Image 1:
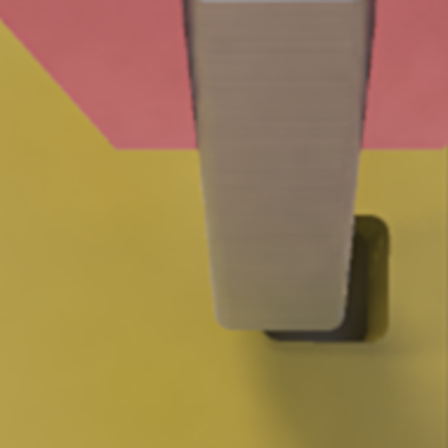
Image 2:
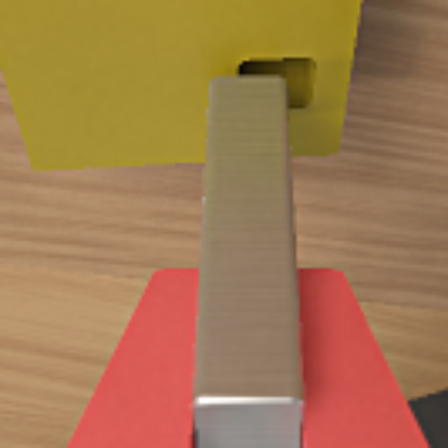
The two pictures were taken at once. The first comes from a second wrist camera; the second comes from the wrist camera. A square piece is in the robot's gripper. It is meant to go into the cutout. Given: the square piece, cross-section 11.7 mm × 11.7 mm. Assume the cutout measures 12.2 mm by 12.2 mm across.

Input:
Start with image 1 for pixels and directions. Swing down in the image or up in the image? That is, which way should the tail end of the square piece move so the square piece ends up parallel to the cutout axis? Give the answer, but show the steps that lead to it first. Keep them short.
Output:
Leading end at (279, 271)
30 mm back along its center line: (279, 130)
If it were straight, that would be at (309, 242)
The difference has a component of 113.5 px up in the image
At about 13.17 px/mm, that's 113.5 / 13.17 = 8.6 mm
Its tail end leans asin(8.6 / 30) = 17° that way, so its leading end points down in the image
Answer: down
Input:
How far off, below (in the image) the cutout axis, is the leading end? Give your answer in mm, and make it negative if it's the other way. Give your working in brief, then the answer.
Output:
Leading end at (279, 271), cutout at (325, 277)
Gap along the axis ≈ 4.2 mm
Pushed straight in, it lands at (275, 274)
Its miss has a component of 3.1 px up in the image
Scale that way ≈ 10.63 px/mm
Offset = 3.1 / 10.63 = 0.3 mm
Answer: -0.3
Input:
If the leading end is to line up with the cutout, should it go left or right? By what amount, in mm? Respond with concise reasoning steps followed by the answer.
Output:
Leading end at (279, 271), cutout at (325, 277)
Gap along the axis ≈ 4.2 mm
Pushed straight in, it lands at (275, 274)
Its miss has a component of 49.5 px left
Scale that way ≈ 10.61 px/mm
Offset = 49.5 / 10.61 = 4.7 mm
Answer: right, 4.7 mm
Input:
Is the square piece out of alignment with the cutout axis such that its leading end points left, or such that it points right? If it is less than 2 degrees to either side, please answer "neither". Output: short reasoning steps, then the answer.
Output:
Leading end at (279, 271)
30 mm back along its center line: (279, 130)
If it were straight, that would be at (309, 242)
The difference has a component of 28.6 px left
At about 13.22 px/mm, that's 28.6 / 13.22 = 2.2 mm
Its tail end leans asin(2.2 / 30) = 4° that way, so its leading end points right
Answer: right
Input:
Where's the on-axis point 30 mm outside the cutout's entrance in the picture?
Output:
(364, 251)
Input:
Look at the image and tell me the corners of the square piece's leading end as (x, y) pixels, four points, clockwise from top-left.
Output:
(220, 216), (337, 216), (339, 327), (219, 327)
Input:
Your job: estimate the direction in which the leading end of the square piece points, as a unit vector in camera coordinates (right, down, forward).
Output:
[0.02, 0.40, 0.92]
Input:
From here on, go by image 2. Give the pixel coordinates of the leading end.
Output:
(248, 107)
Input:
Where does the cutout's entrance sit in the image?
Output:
(275, 85)
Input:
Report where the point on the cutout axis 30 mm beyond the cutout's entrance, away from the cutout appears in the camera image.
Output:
(295, 250)
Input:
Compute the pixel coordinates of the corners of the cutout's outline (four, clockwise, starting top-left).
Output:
(237, 60), (317, 56), (311, 108), (237, 111)
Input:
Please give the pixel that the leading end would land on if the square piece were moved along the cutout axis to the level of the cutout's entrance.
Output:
(246, 85)
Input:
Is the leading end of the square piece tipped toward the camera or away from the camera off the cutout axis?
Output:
away
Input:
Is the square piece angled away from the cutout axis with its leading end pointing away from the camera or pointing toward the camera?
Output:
away
